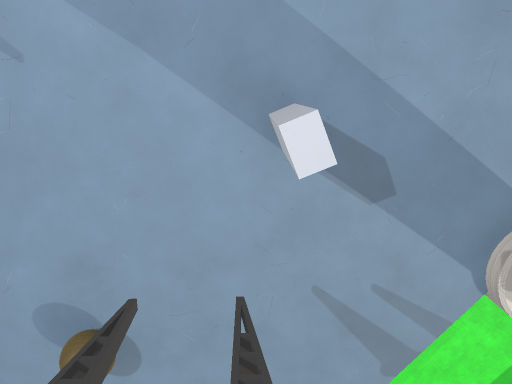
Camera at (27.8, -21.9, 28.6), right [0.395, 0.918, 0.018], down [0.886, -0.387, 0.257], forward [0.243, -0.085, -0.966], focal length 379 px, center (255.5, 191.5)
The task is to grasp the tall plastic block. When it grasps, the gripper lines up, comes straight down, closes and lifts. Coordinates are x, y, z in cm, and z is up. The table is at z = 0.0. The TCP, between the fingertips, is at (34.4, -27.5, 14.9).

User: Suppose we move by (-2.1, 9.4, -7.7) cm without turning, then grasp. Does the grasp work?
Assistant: No.

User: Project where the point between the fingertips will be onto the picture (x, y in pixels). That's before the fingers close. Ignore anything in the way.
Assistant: (342, 139)

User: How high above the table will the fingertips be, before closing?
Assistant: 7.3 cm

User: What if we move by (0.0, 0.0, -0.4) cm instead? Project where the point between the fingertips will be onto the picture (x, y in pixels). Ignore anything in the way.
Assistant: (188, 298)
